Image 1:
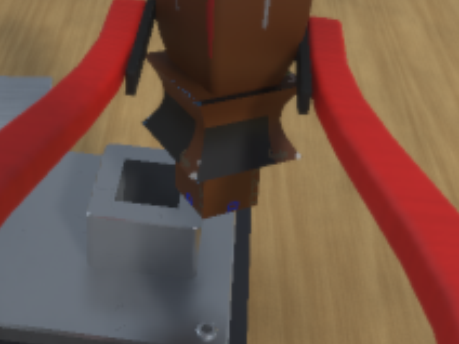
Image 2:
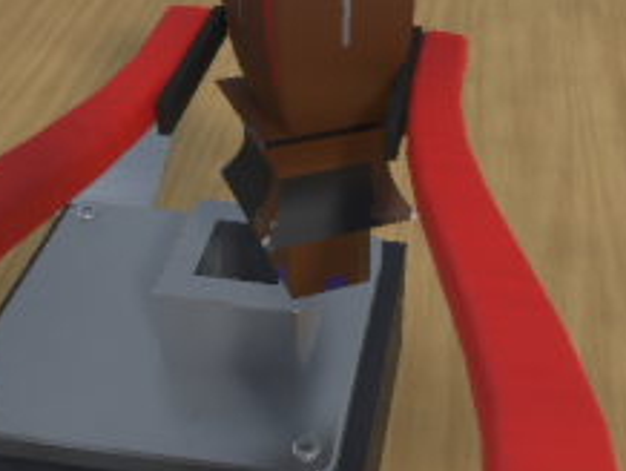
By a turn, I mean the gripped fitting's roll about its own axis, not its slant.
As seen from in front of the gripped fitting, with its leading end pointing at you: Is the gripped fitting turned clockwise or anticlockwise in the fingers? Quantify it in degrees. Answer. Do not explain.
30.9° clockwise
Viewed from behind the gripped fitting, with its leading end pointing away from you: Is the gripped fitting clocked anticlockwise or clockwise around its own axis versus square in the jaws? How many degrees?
30.9° anticlockwise
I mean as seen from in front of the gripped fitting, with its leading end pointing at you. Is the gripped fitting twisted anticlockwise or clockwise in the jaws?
clockwise
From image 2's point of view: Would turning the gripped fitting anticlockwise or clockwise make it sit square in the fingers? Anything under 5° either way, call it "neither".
clockwise
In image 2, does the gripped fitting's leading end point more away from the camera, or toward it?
away
